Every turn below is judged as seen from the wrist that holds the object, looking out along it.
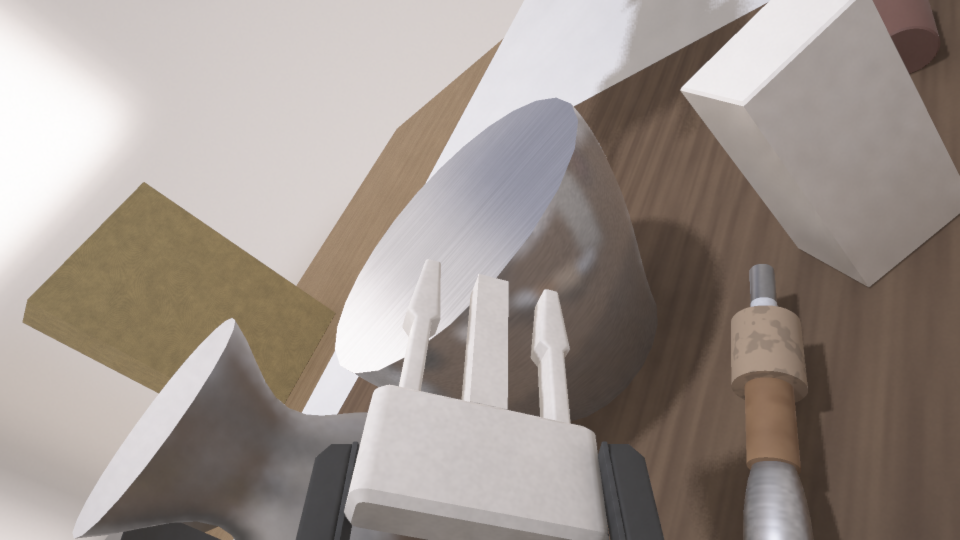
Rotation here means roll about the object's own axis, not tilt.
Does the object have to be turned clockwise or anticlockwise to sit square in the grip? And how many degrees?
16° anticlockwise
